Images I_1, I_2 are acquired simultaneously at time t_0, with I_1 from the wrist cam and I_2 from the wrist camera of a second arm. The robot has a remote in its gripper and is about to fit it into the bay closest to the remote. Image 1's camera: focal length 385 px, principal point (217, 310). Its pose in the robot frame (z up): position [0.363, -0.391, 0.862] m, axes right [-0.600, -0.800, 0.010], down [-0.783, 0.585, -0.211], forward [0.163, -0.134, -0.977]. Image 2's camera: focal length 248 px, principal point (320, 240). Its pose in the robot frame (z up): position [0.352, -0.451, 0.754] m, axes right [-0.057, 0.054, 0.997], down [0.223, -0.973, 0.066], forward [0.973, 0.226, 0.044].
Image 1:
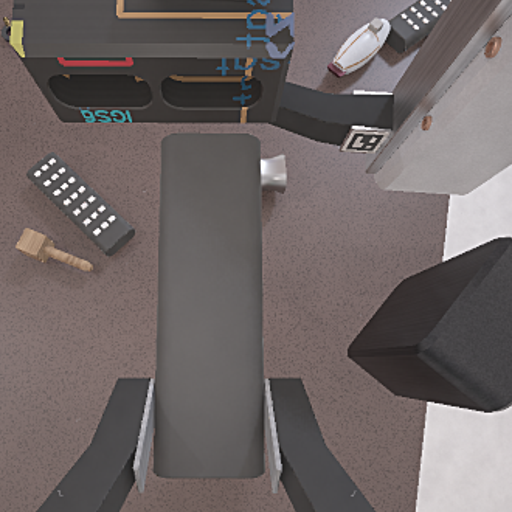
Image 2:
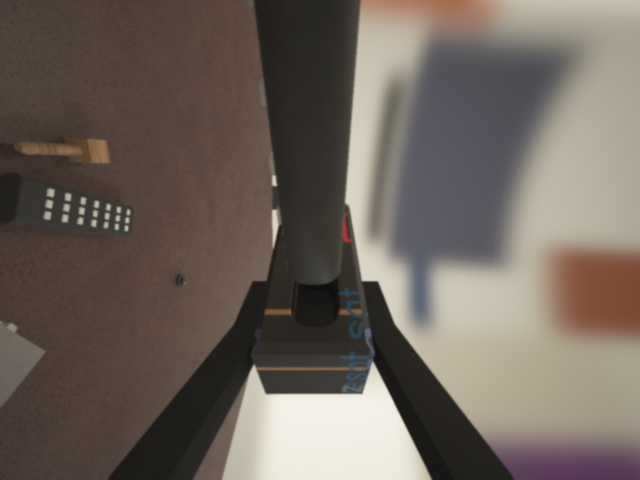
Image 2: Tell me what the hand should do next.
It's lined up and straight, so push it straight in.

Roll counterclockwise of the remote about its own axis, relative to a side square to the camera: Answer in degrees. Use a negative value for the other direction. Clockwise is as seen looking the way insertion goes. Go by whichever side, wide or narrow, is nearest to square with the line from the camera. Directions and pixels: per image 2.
-2

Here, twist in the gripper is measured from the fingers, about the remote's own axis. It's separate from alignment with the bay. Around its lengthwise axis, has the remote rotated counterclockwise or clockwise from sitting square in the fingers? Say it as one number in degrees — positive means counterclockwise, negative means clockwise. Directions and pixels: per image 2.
0

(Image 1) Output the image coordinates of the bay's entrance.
(211, 93)

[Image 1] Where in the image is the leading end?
(210, 145)

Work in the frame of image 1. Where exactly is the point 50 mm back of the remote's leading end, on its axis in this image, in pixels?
(210, 302)

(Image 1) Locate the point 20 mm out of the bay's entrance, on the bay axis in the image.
(210, 152)

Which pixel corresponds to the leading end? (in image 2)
(314, 245)

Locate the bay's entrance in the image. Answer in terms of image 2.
(315, 284)

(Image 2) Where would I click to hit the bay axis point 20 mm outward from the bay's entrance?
(314, 239)

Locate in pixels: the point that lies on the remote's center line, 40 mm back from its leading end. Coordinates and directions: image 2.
(311, 90)

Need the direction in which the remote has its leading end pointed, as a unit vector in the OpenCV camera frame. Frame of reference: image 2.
[0.00, 0.77, 0.64]

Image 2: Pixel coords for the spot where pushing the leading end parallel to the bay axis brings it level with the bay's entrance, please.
(315, 284)

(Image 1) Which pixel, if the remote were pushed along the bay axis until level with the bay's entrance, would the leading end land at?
(211, 93)

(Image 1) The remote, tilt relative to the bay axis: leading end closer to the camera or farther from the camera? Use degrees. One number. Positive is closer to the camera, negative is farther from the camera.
0
